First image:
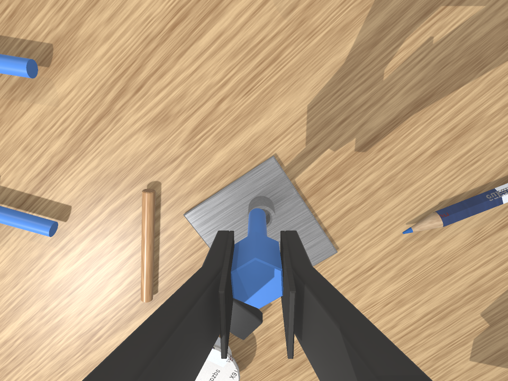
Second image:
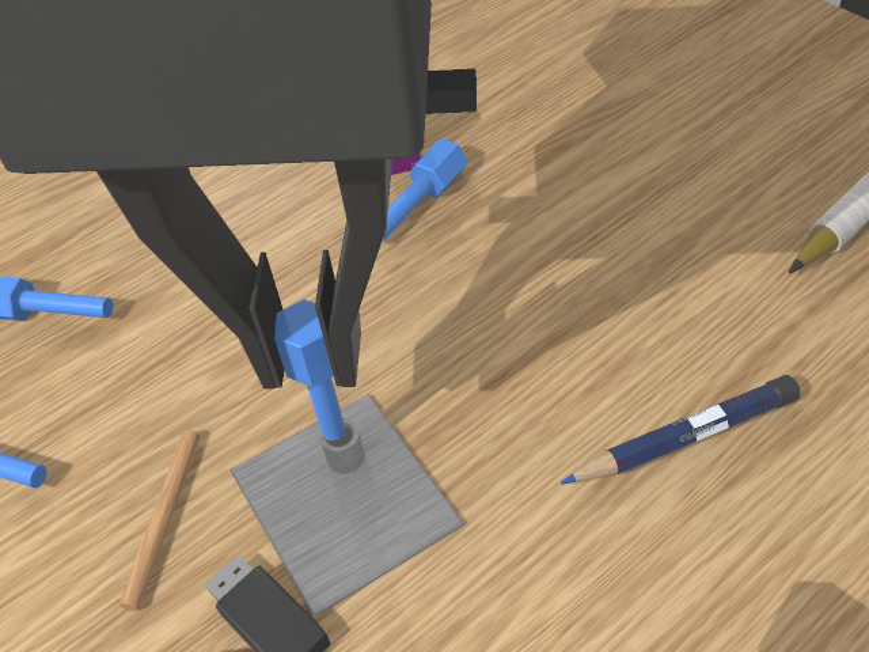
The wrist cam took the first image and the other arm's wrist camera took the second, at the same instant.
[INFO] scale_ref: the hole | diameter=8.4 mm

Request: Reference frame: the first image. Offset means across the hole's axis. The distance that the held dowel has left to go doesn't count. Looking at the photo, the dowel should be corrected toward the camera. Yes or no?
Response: No

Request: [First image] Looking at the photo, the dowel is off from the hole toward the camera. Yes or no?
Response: Yes

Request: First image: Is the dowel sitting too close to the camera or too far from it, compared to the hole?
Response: Too close

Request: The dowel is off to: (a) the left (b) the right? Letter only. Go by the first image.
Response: a

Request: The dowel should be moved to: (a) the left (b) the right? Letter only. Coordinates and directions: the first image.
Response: b
